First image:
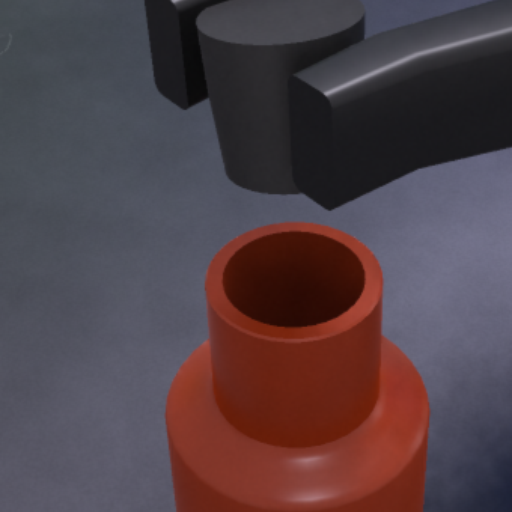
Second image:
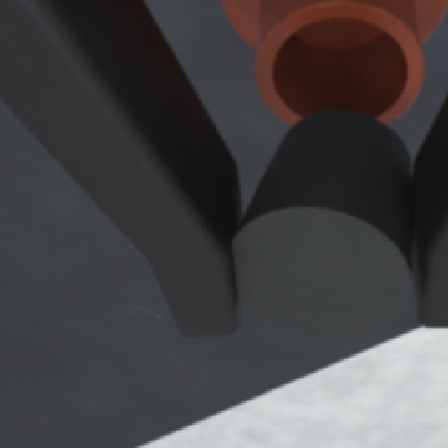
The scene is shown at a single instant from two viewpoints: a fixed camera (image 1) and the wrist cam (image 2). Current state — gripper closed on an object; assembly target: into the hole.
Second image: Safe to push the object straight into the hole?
No. Swing the object's tail end 10° right and 5° away from the camera, pivoting on its leading end. Then push it straight in.
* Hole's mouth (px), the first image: (293, 277)
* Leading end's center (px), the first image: (292, 163)
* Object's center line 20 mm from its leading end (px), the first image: (282, 43)
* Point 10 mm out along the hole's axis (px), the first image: (292, 231)
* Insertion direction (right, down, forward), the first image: [0.03, 0.80, 0.60]
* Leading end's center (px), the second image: (344, 165)
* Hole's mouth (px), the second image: (340, 74)
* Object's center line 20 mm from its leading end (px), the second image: (323, 254)
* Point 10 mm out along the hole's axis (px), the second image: (342, 110)
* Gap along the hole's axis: 23.8 mm
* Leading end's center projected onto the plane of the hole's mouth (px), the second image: (341, 74)
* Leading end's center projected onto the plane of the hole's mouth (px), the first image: (294, 276)
